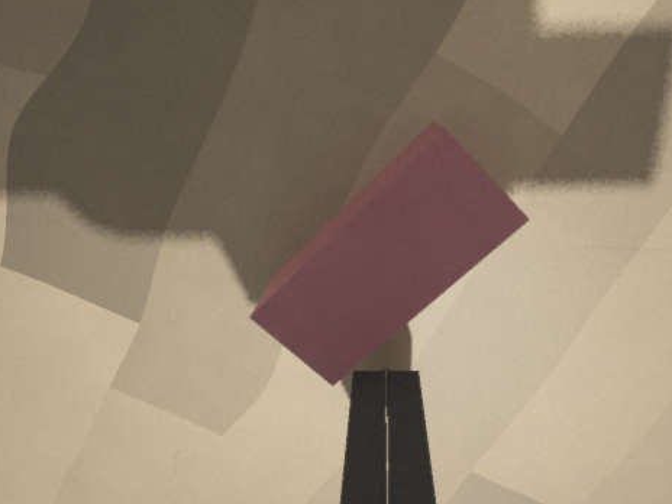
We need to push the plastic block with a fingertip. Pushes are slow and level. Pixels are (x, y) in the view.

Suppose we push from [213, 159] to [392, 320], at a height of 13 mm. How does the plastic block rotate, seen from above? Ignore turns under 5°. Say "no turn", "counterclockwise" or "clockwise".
counterclockwise
